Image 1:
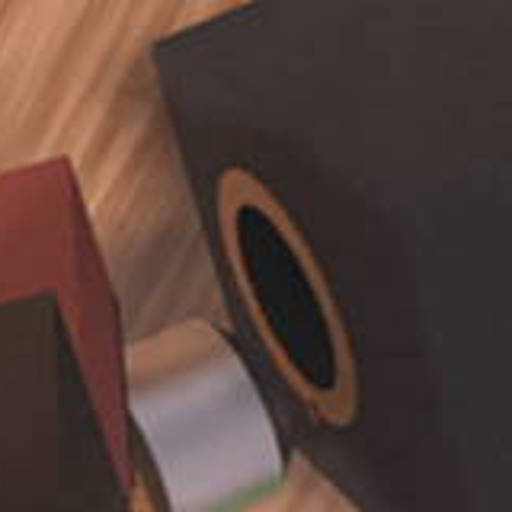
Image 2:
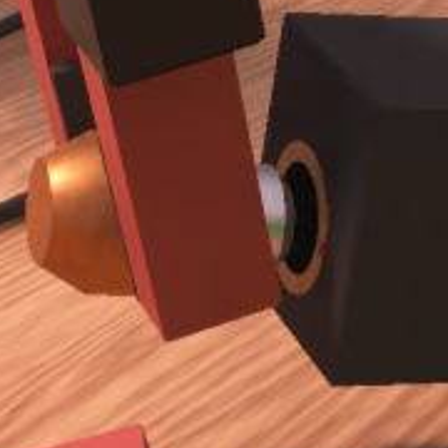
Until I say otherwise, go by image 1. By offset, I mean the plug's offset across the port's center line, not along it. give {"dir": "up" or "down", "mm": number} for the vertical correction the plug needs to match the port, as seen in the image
{"dir": "up", "mm": 6}
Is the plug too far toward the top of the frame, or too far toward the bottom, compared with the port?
Too far toward the bottom
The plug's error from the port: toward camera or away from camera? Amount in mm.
Away from camera, 1 mm.
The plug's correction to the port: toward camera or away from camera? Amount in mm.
Toward camera, 1 mm.
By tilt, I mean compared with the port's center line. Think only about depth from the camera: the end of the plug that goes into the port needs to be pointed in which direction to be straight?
Toward the camera
